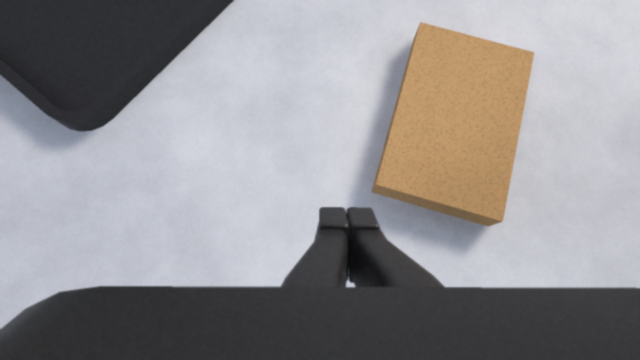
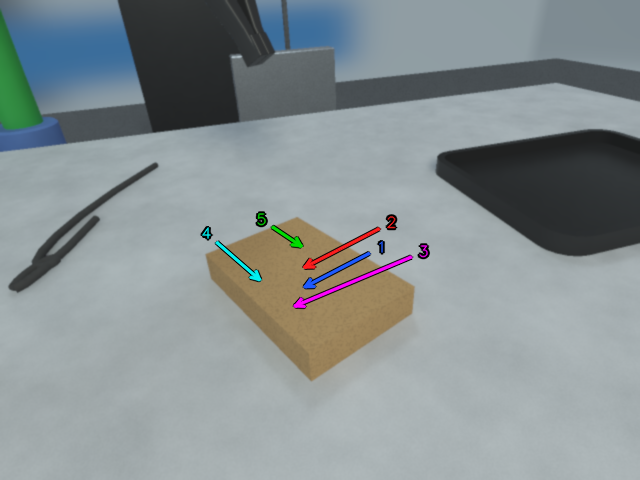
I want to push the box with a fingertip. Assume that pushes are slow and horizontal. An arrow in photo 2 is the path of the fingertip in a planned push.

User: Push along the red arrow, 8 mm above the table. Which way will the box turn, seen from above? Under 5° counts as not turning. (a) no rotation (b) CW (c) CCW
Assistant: c
